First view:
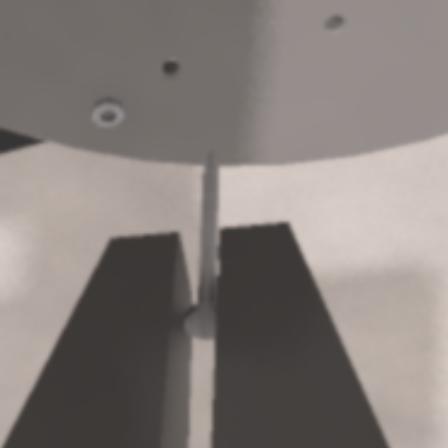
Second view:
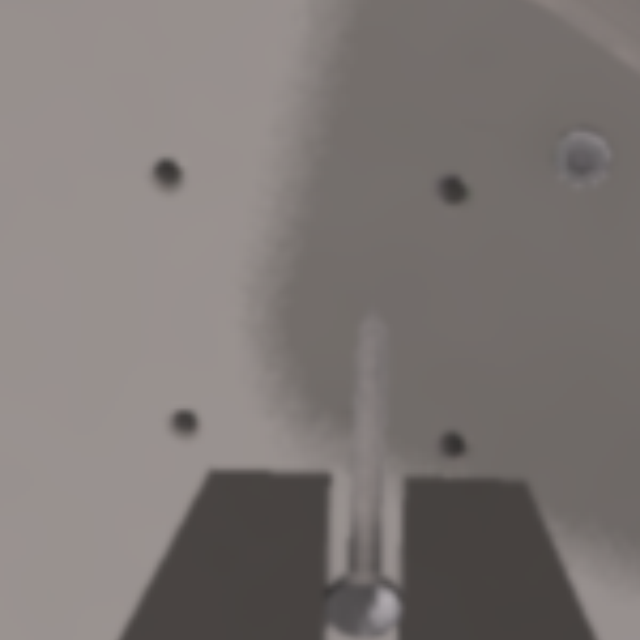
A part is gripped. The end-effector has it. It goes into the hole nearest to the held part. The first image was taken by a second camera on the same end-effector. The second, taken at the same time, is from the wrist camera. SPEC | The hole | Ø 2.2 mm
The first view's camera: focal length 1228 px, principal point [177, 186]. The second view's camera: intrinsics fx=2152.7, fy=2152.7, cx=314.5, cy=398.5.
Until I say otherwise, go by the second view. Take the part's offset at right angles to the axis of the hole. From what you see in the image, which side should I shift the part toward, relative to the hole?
The right
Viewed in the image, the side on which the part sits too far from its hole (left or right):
Left
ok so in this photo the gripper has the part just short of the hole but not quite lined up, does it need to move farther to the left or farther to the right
farther to the right
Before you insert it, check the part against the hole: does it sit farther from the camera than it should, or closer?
Farther
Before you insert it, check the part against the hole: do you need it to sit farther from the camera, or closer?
Closer
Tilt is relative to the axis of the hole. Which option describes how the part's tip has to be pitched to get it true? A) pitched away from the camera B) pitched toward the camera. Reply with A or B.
A
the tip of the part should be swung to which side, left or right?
right
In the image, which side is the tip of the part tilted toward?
Left
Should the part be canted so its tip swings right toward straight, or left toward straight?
Right
